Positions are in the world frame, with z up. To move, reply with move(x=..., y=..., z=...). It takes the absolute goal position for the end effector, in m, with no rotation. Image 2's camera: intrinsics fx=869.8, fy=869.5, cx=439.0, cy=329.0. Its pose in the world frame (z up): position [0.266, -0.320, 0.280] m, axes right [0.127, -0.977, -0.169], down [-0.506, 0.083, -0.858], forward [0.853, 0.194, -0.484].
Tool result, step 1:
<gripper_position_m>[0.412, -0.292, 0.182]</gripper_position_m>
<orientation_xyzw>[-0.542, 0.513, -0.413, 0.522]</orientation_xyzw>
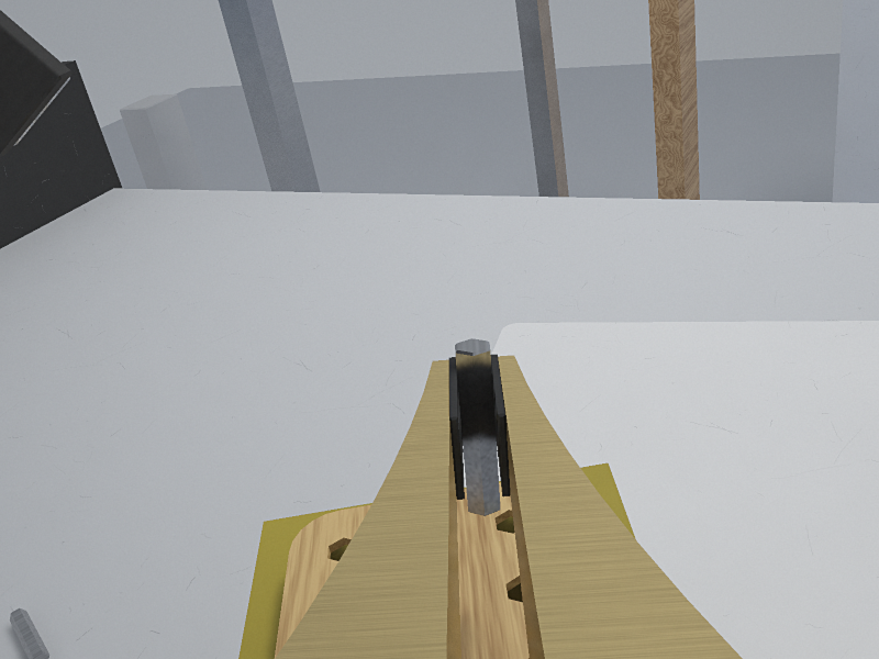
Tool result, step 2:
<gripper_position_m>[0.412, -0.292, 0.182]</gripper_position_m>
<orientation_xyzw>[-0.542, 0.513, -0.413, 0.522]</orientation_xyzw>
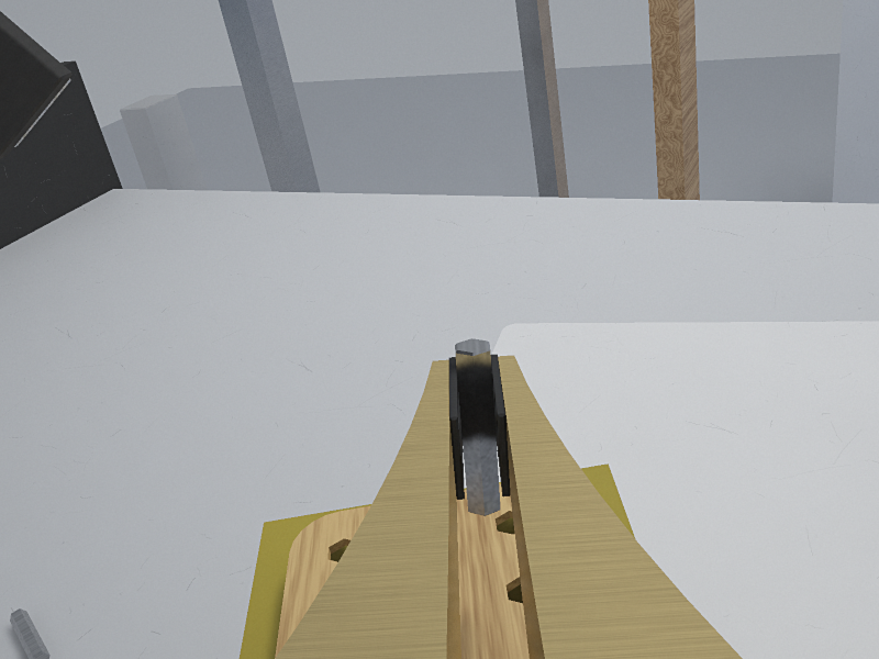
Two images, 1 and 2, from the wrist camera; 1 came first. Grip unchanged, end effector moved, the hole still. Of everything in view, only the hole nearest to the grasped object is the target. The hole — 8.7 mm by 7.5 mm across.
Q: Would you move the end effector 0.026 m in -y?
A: move(x=0.412, y=-0.318, z=0.182)

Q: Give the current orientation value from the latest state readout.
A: [-0.542, 0.513, -0.413, 0.522]

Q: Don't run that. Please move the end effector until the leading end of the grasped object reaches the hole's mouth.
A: move(x=0.411, y=-0.298, z=0.159)
